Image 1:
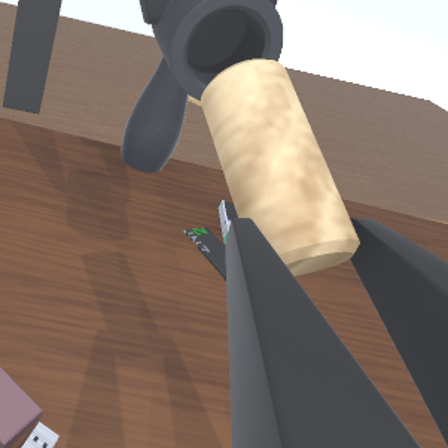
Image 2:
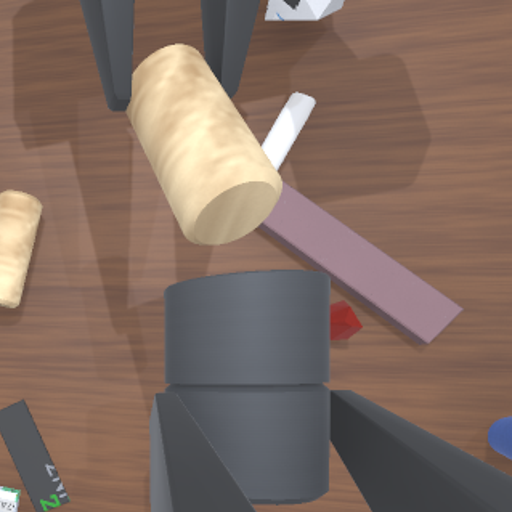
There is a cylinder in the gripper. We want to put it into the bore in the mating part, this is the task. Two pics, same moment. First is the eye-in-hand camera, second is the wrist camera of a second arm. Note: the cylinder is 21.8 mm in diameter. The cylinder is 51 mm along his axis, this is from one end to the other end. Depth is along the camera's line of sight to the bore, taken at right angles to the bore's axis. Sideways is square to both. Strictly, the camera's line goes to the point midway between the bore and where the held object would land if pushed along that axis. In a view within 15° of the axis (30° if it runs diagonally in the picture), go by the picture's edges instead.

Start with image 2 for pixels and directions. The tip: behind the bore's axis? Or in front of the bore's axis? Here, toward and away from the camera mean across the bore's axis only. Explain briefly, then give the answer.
Image 2: tip at (234,215), bore at (241,284)
Image 1: tip at (240,83), bore at (226,51)
Let g be the gap along the axis, d the offset away from image 2's camera, and s the offset to the right in image 2
s ≈ -1.5 mm
In image 2 it looks 15.3 mm out along the axis: 0.99 g - 0.15 d = 15.3
In image 1 it looks -2.4 mm across the axis (right is positive): -0.95 d - 0.32 s = -2.4
Solving: g = 15.9 mm, d = 3.0 mm
Answer: behind

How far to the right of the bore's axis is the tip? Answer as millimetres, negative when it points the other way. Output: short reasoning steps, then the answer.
Tip at (234,215), bore at (241,284)
Gap along the axis ≈ 15.9 mm
Pushed straight in, it lands at (234,287)
Its miss has a component of 7.4 px to the left
Scale that way ≈ 5.04 px/mm
Offset = 7.4 / 5.04 = 1.5 mm
Answer: -1.5

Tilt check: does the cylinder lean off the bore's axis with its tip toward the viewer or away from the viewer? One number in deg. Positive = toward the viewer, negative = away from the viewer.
24
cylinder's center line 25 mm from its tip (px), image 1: (270,165)
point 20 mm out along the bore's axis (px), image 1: (247,75)
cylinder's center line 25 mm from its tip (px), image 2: (194,144)
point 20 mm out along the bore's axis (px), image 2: (241,191)
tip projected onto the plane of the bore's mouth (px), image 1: (224,62)

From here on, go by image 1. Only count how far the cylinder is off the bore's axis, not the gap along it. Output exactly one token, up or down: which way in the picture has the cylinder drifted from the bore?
down

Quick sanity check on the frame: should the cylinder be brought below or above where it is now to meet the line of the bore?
Above

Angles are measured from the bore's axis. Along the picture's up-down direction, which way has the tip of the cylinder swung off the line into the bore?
Upward

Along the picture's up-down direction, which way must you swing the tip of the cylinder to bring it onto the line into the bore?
Downward
